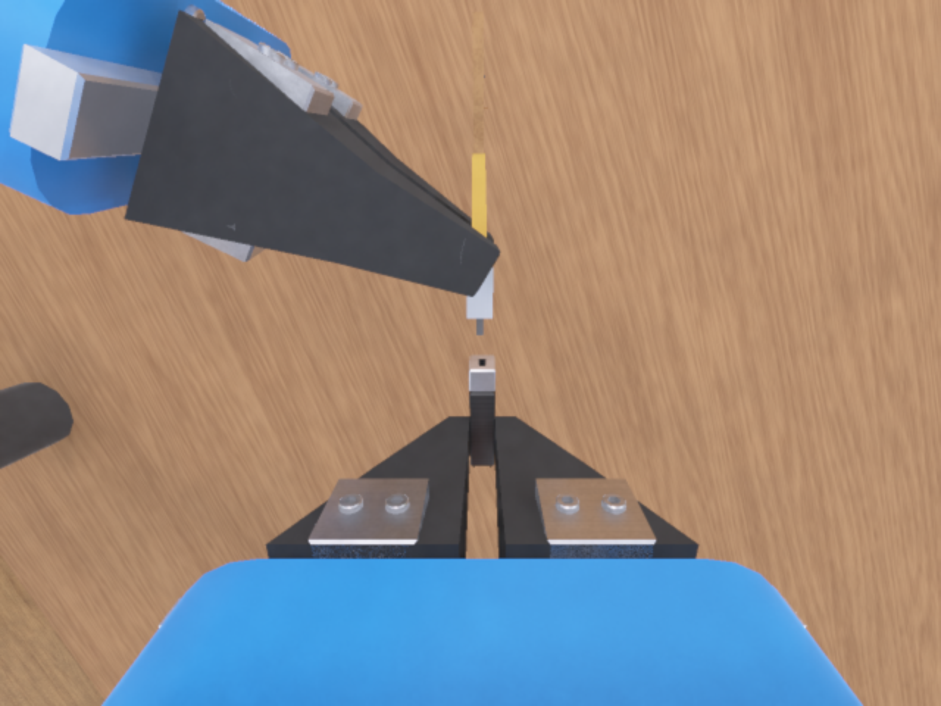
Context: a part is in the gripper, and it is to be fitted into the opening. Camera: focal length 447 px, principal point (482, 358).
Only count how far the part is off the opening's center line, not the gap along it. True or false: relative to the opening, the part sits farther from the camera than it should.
True
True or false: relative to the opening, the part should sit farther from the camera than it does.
False
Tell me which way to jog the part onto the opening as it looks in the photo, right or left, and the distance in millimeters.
Right, 1 millimeter
